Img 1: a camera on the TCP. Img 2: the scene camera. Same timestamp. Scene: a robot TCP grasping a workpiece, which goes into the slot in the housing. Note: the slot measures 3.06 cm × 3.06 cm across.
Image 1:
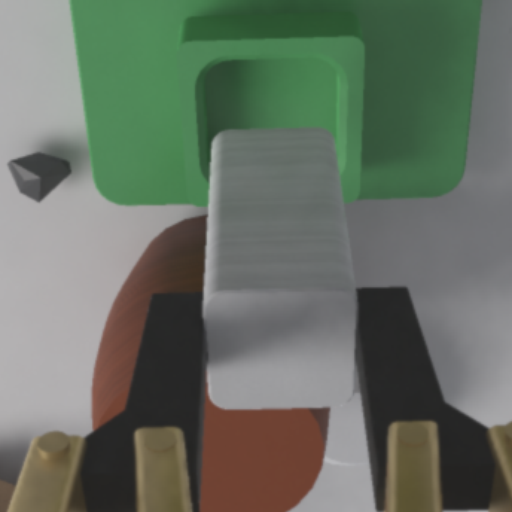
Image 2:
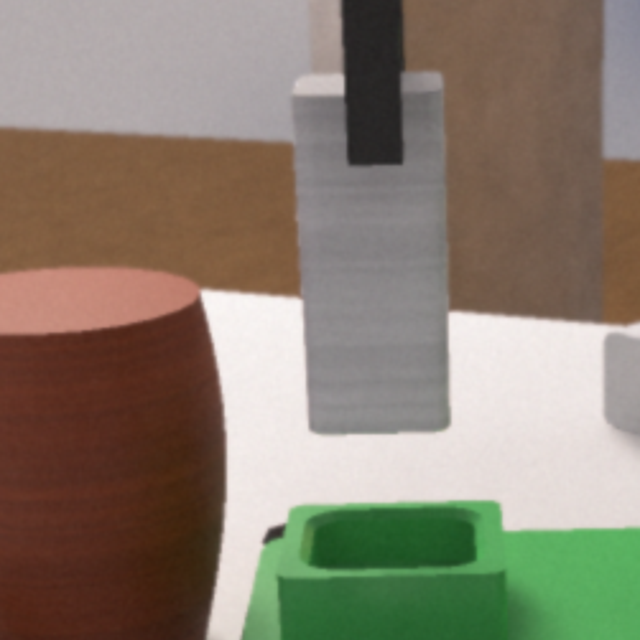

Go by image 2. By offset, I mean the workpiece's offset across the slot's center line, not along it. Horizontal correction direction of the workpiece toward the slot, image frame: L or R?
R
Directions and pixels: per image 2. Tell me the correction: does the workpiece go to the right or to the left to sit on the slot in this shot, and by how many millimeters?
To the right, 1.5 millimeters
